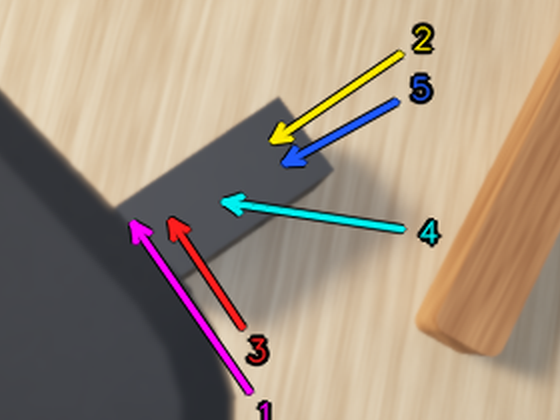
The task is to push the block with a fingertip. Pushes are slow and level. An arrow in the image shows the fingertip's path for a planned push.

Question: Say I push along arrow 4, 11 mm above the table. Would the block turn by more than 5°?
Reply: Yes.
